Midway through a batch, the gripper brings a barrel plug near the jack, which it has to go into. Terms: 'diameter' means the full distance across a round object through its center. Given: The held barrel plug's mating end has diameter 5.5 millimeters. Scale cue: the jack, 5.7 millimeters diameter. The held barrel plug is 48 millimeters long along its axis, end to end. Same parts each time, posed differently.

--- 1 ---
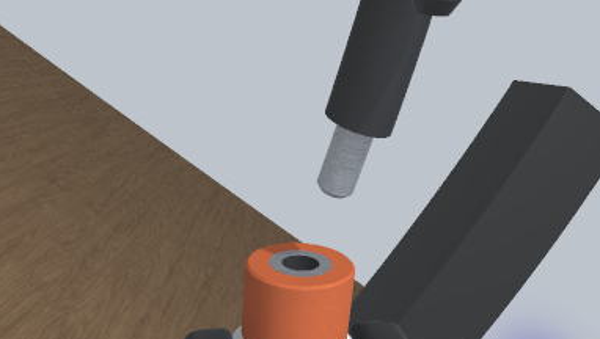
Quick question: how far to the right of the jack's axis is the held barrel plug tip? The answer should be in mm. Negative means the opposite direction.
+4

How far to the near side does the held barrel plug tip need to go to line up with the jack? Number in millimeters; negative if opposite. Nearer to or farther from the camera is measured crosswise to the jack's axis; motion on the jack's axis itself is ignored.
-1

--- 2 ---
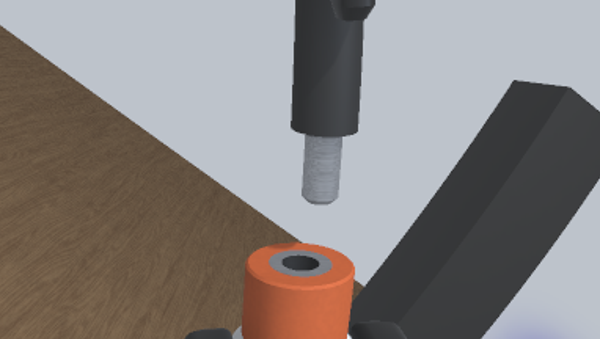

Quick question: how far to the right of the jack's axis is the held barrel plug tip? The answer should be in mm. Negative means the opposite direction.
+2

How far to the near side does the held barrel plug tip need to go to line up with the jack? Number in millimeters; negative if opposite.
+3
